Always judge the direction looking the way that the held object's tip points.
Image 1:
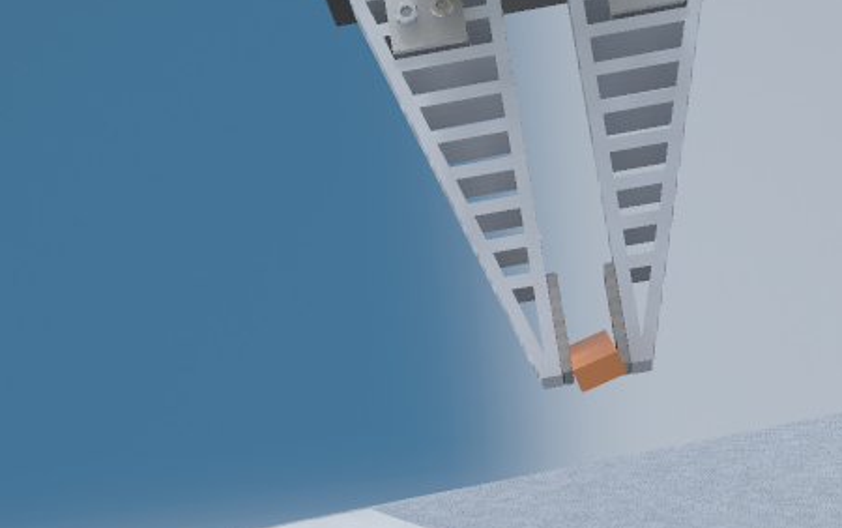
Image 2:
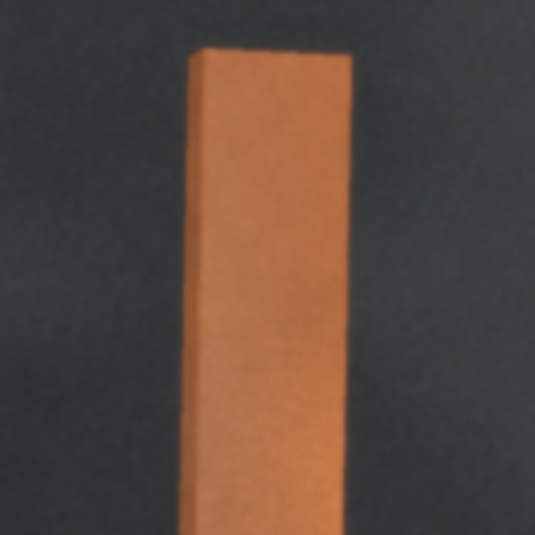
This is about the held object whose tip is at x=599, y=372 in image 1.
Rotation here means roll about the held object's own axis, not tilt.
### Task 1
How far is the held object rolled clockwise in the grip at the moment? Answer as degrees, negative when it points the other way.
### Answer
+14.1
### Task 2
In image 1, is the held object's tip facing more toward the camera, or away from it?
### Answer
Toward
